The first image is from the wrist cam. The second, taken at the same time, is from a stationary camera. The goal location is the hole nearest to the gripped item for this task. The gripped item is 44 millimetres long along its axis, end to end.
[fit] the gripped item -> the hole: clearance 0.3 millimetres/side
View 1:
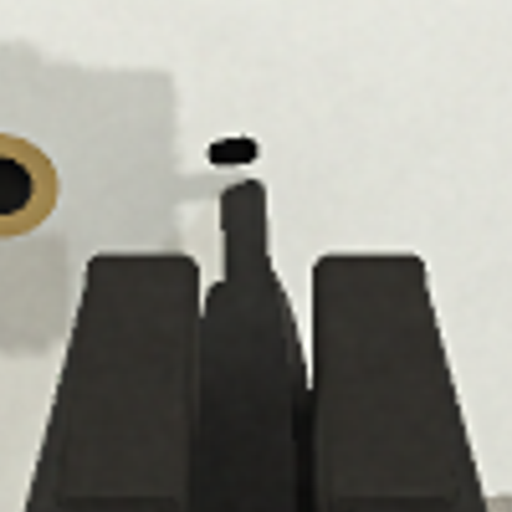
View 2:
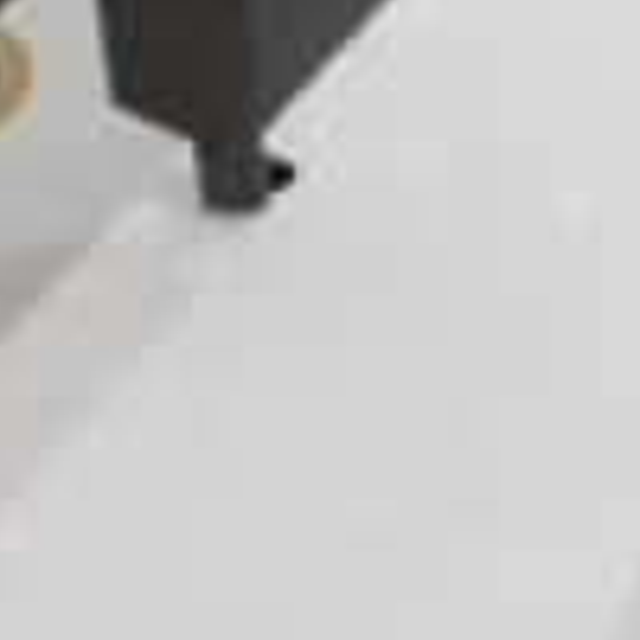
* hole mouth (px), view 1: (233, 152)
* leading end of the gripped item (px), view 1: (242, 192)
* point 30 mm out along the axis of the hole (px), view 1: (228, 378)
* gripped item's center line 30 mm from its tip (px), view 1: (255, 447)
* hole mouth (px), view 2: (259, 171)
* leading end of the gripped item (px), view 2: (235, 199)
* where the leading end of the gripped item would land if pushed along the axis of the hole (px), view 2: (237, 213)
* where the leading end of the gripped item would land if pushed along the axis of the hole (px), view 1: (243, 184)
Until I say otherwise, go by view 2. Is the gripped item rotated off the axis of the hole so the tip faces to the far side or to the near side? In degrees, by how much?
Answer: Can't tell exactly from this view: somewhere between 15° to the near side and 17° to the far side. I'd look again from closer, or from another side.
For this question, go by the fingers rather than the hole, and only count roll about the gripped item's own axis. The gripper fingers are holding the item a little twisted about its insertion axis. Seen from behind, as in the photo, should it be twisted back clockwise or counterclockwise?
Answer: Clockwise
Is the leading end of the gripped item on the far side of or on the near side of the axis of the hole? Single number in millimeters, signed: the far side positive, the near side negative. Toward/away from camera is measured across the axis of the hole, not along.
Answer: -3
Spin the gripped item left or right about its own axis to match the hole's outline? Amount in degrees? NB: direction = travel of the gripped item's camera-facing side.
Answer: Can't tell exactly from this view: somewhere between 34° left and 6° left. I'd look again from closer, or from another side.
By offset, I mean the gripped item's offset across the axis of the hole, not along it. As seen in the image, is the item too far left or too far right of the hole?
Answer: Too far left
